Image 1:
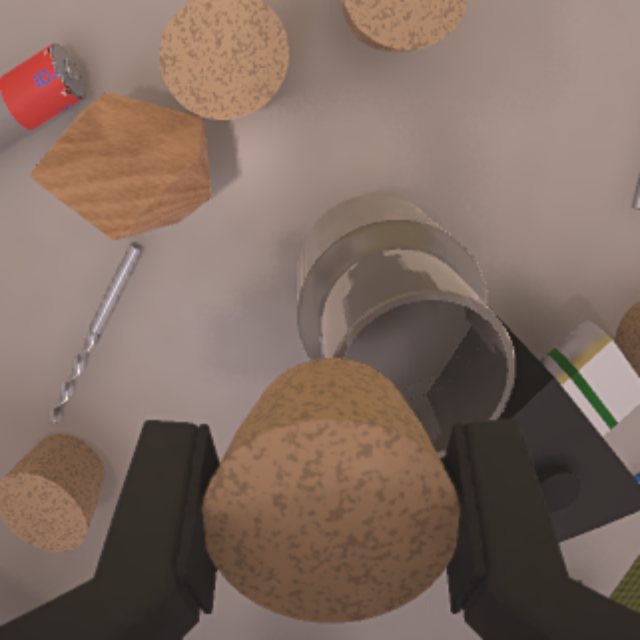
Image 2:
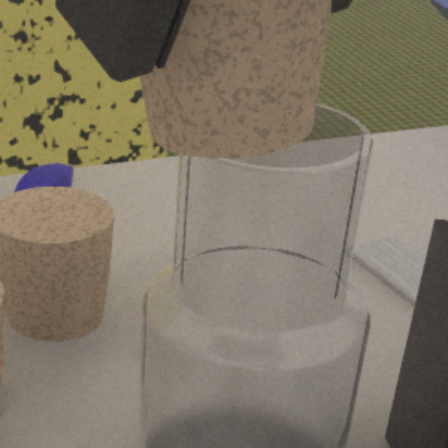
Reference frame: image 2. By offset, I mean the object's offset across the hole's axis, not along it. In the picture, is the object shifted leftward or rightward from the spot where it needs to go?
It's shifted leftward.

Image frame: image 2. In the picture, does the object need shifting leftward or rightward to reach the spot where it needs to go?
It needs shifting rightward.

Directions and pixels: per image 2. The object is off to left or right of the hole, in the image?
Left

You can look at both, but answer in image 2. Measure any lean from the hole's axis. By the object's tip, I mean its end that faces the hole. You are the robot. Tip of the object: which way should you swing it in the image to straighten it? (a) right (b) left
b

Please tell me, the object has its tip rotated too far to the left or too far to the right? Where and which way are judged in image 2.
Too far to the right.

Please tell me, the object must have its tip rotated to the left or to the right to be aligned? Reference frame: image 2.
To the left.

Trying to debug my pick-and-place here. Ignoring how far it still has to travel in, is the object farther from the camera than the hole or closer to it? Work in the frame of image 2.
Closer
